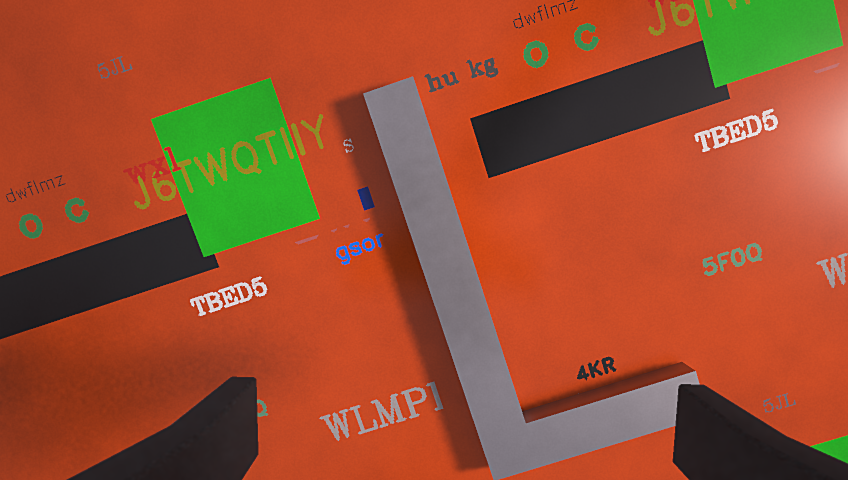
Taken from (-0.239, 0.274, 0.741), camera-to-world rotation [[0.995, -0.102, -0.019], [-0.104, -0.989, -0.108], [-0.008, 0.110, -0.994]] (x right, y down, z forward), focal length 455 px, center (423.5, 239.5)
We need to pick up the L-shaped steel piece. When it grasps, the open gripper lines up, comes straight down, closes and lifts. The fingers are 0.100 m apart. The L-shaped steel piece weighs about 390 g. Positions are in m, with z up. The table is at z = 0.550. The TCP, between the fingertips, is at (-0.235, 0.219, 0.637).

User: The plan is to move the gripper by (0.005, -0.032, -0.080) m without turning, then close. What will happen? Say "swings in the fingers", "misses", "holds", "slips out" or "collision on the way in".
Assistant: collision on the way in

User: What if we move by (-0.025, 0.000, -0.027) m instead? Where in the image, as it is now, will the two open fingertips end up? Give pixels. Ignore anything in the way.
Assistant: (207, 381) and (541, 386)

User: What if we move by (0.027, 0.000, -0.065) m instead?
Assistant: (391, 325) and (654, 329)
